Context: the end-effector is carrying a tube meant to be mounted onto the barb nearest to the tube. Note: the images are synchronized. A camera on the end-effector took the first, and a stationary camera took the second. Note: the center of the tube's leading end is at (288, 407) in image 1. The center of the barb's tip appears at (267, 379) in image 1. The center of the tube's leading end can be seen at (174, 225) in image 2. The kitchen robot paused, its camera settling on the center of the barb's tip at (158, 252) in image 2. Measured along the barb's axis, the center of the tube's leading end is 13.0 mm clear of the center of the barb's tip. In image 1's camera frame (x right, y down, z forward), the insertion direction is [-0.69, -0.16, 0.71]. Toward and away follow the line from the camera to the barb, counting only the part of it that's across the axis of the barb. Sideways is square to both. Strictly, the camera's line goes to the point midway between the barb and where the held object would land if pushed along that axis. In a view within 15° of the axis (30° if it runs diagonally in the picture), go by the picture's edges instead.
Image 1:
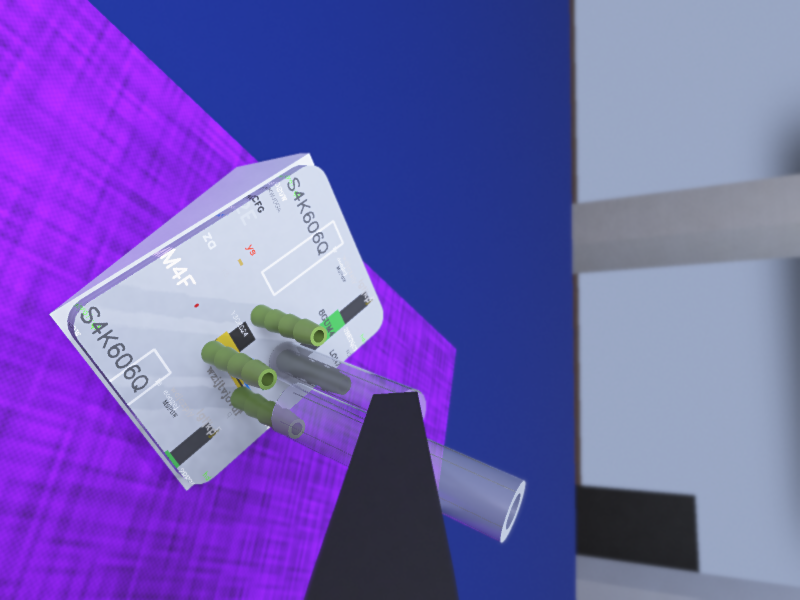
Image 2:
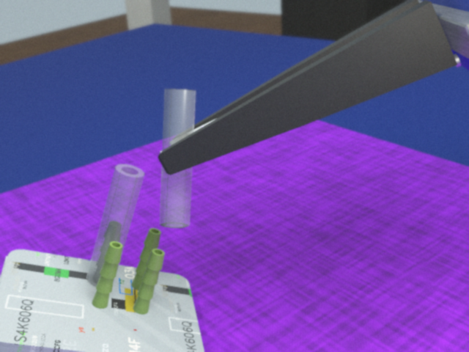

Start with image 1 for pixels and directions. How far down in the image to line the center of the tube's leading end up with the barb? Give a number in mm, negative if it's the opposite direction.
-3.6

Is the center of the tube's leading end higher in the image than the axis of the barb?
no

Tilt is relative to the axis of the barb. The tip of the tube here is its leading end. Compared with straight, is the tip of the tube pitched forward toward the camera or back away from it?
The tip is pitched forward toward the camera.

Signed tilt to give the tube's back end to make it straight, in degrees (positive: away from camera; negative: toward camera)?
-20°
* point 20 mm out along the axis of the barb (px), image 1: (315, 402)
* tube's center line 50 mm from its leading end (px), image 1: (489, 500)
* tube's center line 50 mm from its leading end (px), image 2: (179, 102)
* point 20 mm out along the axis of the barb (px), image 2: (171, 210)
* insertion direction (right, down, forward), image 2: [-0.30, 0.89, 0.34]
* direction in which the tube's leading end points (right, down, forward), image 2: [-0.05, 0.99, 0.11]
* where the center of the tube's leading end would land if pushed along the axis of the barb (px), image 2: (166, 251)
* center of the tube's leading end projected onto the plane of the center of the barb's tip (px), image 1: (259, 392)

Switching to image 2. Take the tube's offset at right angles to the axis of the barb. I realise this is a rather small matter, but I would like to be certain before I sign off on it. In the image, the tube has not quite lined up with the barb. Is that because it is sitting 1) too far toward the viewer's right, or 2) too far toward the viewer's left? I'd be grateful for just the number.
1

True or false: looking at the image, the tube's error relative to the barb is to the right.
True
